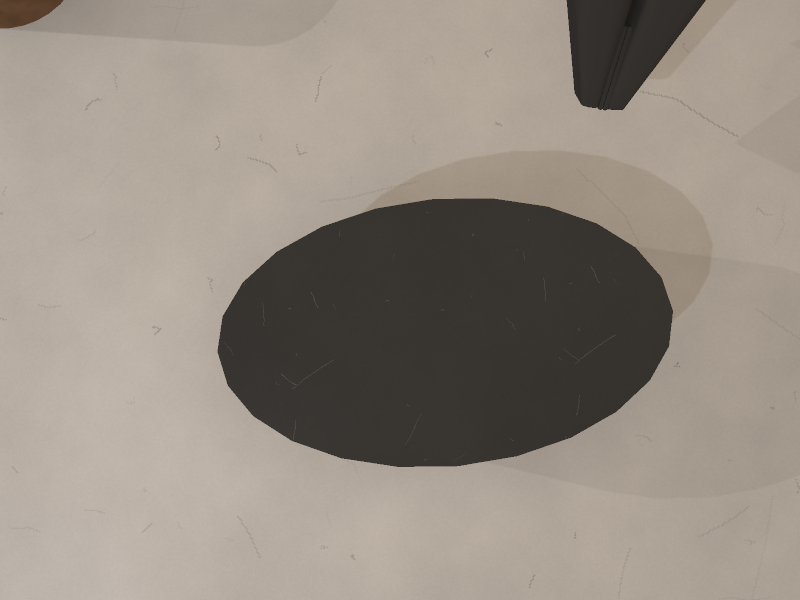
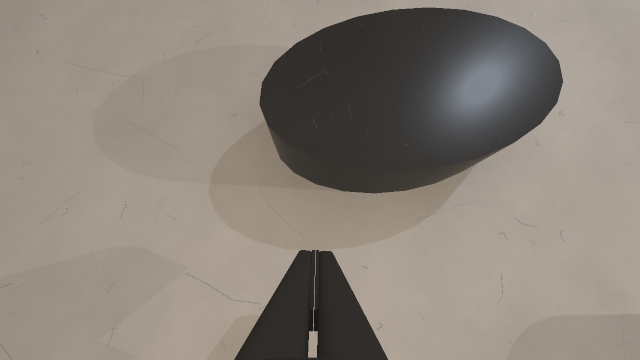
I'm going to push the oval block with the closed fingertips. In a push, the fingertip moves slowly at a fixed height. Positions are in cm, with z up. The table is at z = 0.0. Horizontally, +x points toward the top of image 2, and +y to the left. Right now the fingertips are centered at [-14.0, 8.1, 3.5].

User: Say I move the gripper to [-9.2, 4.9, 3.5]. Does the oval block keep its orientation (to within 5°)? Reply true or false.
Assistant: true

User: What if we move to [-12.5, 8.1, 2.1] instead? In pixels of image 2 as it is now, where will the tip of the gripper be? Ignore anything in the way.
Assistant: [315, 227]

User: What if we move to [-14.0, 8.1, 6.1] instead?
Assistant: [315, 264]
